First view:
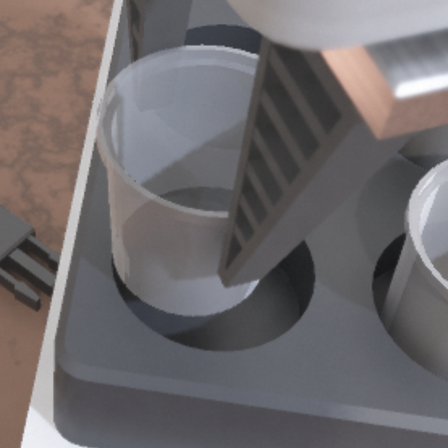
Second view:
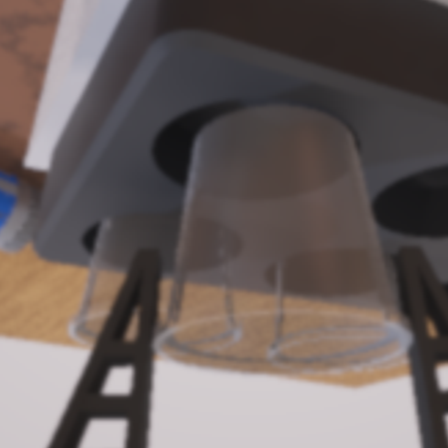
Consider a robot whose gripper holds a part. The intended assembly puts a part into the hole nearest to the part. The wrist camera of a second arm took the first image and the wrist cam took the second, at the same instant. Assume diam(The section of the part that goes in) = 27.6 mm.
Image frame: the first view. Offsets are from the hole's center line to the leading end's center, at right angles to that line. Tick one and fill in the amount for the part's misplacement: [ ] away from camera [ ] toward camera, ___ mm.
Away from camera, 0.7 mm
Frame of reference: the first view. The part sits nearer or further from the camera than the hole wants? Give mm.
Further, 0.7 mm.
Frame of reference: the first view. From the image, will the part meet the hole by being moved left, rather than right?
No
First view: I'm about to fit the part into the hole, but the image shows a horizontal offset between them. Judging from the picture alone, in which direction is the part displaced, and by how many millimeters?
Left, 4.9 mm.
